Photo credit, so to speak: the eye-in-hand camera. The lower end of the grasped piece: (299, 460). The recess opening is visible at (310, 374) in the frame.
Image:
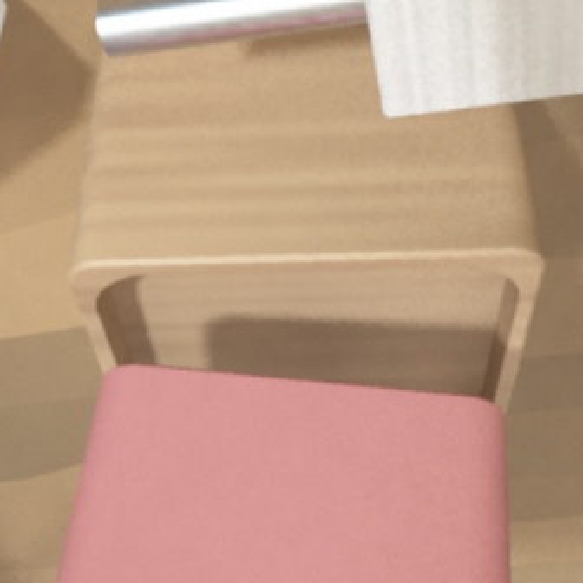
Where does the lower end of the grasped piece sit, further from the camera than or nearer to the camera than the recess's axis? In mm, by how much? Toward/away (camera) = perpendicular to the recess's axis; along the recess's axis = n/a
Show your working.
Leading end at (299, 460), recess at (310, 374)
Gap along the axis ≈ 8.8 mm
Pushed straight in, it lands at (298, 374)
Its miss has a component of 0.3 px nearer to the camera
Scale that way ≈ 4.89 px/mm
Offset = 0.3 / 4.89 = 0.1 mm
Answer: nearer, 0.1 mm

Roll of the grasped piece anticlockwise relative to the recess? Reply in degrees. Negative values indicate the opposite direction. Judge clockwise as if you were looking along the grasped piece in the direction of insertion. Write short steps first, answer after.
Across its leading end, its midline runs from (121, 442) to (481, 478)
Matched to the recess, that would run from (122, 446) to (482, 475)
So it's rolled about 3° clockwise
Answer: -3

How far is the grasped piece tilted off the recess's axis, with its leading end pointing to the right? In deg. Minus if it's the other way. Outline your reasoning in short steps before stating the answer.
Leading end at (299, 460)
10 mm back along its center line: (288, 571)
If it were straight, that would be at (300, 571)
The difference has a component of 12.2 px to the left
At about 11.68 px/mm, that's 12.2 / 11.68 = 1.0 mm
Its tail end leans asin(1.0 / 10) = 6° that way, so its leading end points to the right
Answer: 6
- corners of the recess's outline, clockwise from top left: (84, 275), (527, 263), (482, 449), (148, 456)
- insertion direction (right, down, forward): [0.00, -0.78, 0.63]
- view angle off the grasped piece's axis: 67°
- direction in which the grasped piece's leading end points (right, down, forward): [0.10, -0.78, 0.62]
